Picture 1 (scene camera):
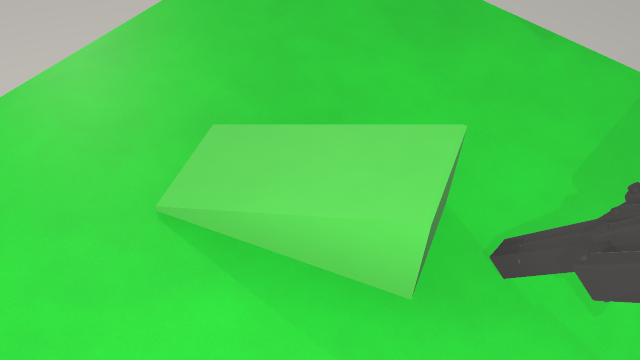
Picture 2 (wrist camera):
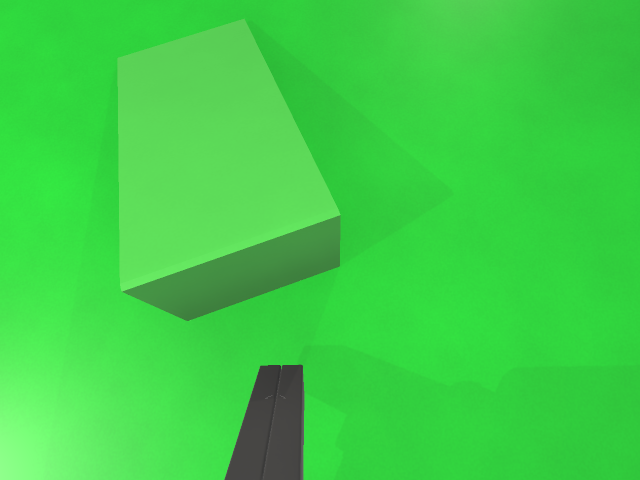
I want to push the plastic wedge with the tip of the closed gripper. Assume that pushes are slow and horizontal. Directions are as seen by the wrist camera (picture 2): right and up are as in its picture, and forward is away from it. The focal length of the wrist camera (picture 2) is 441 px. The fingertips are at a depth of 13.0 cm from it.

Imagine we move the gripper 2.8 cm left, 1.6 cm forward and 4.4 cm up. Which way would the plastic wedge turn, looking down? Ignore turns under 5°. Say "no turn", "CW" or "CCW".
CW

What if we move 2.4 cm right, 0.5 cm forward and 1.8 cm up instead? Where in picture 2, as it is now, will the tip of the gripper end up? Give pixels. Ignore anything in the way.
[360, 315]

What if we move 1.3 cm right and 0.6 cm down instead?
[327, 399]
